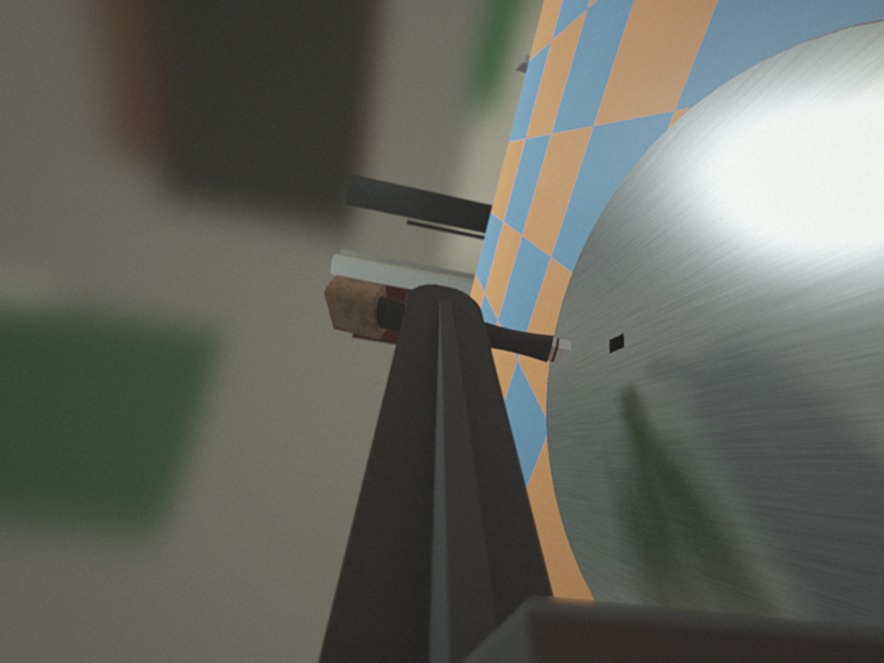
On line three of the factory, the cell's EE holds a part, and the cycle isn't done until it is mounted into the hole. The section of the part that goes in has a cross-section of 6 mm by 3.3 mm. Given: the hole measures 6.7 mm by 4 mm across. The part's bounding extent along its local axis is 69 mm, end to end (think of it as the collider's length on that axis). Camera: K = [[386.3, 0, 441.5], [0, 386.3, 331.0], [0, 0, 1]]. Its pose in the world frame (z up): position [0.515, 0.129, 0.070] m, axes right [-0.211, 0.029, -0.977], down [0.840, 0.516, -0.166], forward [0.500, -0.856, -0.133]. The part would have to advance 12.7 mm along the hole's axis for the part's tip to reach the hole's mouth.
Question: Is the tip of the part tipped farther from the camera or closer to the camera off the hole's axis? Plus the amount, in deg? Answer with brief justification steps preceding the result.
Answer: If it were straight, the part would be seen about 64° from end-on
It's seen about 83° from end-on
Its back end leans 83 - 64 = 19° farther from the camera, so its tip points closer to the camera
So: 19° closer
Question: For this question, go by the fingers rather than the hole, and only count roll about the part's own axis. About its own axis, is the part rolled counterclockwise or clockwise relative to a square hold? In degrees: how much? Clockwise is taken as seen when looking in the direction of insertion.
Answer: 11° clockwise
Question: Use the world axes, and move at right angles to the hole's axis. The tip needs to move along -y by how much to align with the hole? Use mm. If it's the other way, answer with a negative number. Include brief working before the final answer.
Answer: Move down in the image ≈ -4.8 mm, along [0.88, 0.48, 0.00]
Move farther from the camera ≈ -0.6 mm, along [0.48, -0.88, 0.00]
y: -4.8 × 0.48 + -0.6 × -0.88 = -1.8 mm
So: +1.8
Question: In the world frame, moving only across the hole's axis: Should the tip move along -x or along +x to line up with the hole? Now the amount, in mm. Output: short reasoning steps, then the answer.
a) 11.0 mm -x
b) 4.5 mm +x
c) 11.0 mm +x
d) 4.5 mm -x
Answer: Move down in the image ≈ -4.8 mm, along [0.88, 0.48, 0.00]
Move farther from the camera ≈ -0.6 mm, along [0.48, -0.88, 0.00]
x: -4.8 × 0.88 + -0.6 × 0.48 = -4.5 mm
So: d
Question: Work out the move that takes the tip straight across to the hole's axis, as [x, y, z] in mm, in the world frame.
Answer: [-4.5, -1.8, 0.0]
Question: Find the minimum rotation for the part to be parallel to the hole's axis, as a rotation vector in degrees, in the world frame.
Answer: [-18, -7, 0]
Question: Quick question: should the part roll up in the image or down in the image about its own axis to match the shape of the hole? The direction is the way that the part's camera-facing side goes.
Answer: down
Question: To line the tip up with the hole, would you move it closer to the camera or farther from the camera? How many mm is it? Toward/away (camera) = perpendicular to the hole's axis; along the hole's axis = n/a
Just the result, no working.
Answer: 0.6 mm closer
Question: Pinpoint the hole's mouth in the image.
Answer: [616, 343]
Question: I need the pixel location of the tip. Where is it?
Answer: [568, 353]
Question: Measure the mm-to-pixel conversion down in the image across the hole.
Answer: 3.7
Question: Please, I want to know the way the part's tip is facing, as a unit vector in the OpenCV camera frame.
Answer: [0.96, 0.21, -0.20]
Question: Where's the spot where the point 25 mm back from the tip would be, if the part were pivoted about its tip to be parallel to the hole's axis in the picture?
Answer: [478, 337]
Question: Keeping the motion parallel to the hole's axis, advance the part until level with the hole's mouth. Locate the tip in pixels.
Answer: [612, 360]
